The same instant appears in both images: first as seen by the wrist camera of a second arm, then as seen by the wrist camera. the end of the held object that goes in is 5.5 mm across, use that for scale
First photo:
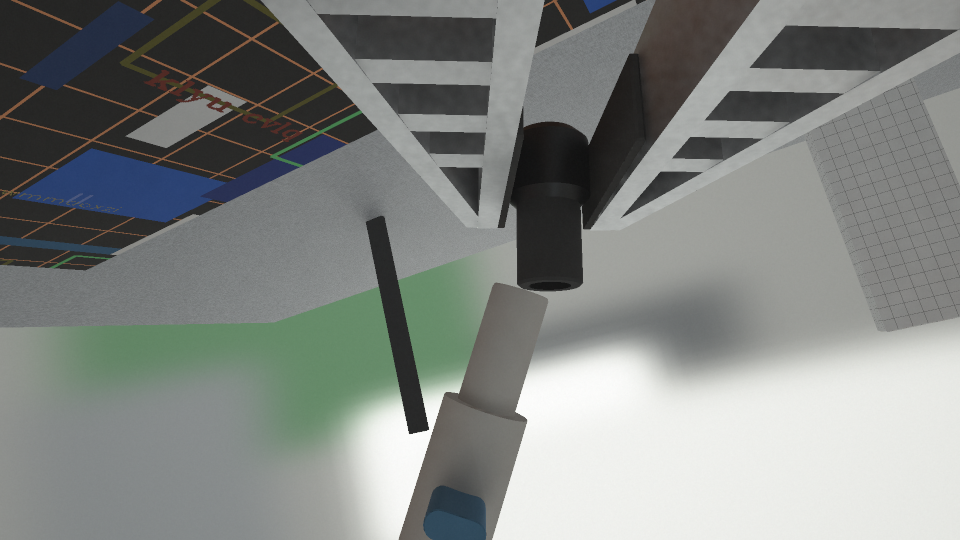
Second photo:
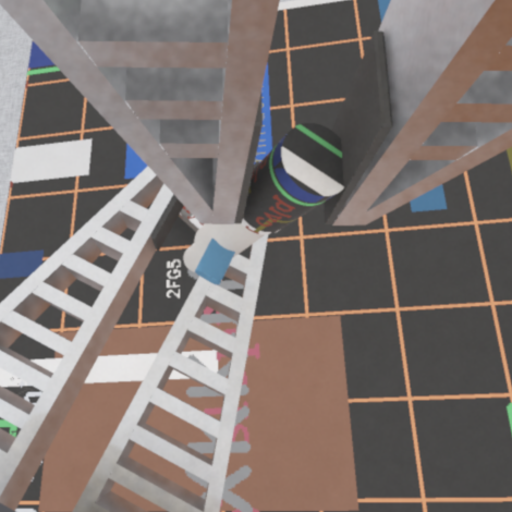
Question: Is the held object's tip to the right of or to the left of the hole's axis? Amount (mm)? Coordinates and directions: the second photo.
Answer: 4.7 mm left
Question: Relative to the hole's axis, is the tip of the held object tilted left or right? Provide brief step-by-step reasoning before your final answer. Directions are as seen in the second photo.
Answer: Tip at (196,259)
30 mm back along its center line: (256,209)
If it were straight, that would be at (196,201)
The difference has a component of 60.7 px right
At about 6.44 px/mm, that's 60.7 / 6.44 = 9.4 mm
Its back end leans asin(9.4 / 30) = 18° that way, so its tip points left
Answer: Left
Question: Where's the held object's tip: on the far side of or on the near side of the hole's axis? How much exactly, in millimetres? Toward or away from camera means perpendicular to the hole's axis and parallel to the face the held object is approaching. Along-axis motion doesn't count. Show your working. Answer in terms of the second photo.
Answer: The second photo: tip at (196,259), hole at (226,145)
The first photo: tip at (521,291), hole at (549,285)
Let g be the gap along the axis, d the offset away from the second photo's camera, and s the offset to the right in the second photo
s ≈ -4.7 mm
In the second photo it looks -23.0 mm out along the axis: 0.47 g + 0.88 d + 0.03 s = -23.0
In the first photo it looks 0.4 mm out along the axis: 0.98 g + 0.18 d + 0.05 s = 0.4
Solving: g = 6.0 mm, d = -29.2 mm
Answer: 29.2 mm to the near side
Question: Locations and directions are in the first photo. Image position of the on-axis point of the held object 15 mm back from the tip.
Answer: (473,446)
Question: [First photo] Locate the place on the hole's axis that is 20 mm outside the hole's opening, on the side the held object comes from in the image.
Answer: (552,426)
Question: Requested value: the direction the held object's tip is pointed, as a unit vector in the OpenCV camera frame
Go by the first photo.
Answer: [0.30, -0.95, 0.10]
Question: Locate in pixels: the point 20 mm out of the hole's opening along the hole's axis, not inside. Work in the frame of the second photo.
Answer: (231,96)
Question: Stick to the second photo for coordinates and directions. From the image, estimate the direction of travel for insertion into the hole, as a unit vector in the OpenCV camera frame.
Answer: [-0.01, 0.29, 0.96]
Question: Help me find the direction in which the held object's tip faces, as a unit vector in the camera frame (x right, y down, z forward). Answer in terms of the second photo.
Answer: [-0.32, 0.25, 0.91]
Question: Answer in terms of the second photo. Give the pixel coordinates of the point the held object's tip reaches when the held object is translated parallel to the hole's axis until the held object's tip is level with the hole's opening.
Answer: (196,268)
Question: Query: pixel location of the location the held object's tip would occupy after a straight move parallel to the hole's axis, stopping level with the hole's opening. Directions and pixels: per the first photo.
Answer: (520,228)
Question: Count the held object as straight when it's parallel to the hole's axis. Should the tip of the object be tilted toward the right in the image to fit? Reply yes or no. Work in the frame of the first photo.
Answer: no
